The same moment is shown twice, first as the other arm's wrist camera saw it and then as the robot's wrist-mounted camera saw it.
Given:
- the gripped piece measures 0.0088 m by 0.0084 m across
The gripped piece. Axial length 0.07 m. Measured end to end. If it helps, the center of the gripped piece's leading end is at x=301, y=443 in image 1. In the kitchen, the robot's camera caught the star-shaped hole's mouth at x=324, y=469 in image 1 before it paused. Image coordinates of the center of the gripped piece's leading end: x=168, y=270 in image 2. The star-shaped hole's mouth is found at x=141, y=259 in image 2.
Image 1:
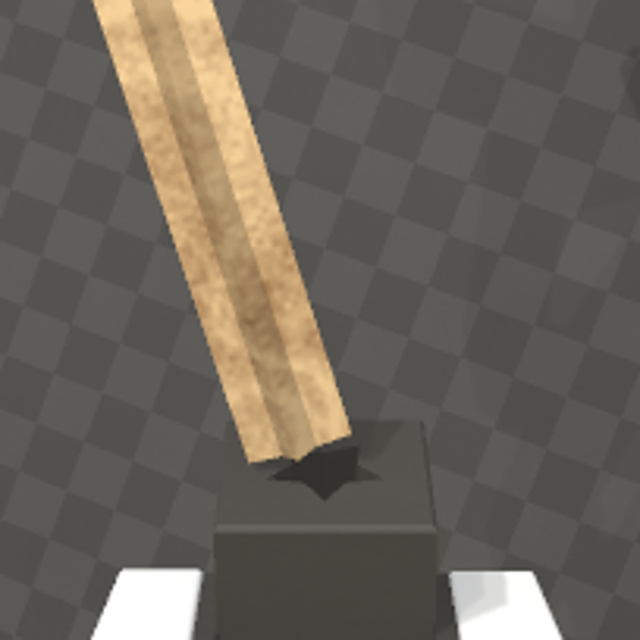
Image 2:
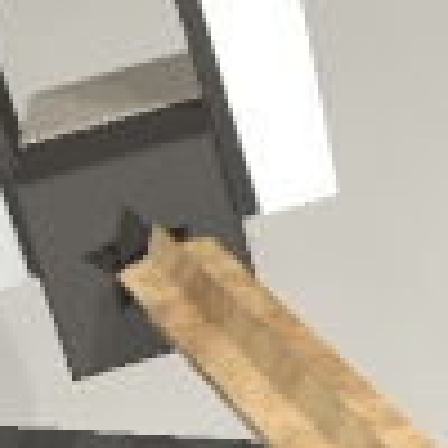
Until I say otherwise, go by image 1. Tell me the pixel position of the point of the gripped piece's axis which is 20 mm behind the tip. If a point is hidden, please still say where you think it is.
x=225, y=214
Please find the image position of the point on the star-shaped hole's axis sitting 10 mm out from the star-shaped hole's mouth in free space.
x=324, y=360
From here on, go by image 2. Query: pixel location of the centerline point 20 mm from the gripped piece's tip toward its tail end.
x=263, y=367
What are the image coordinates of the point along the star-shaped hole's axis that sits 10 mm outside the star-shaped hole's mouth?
x=142, y=291
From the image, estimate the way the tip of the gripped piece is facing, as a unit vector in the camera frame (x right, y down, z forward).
[-0.47, -0.34, 0.81]
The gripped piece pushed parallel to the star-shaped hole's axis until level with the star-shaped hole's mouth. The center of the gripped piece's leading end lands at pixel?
x=167, y=265
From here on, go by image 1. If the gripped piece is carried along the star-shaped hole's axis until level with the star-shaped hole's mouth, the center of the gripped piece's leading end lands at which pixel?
x=301, y=462
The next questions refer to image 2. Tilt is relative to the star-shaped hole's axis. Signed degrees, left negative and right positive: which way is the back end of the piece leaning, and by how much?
+20°
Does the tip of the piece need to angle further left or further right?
Further right
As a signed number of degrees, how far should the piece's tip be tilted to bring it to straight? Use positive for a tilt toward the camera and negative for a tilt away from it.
-9°
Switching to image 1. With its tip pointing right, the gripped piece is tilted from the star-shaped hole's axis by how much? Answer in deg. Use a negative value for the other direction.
+17
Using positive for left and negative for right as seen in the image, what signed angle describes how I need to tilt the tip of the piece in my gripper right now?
17°
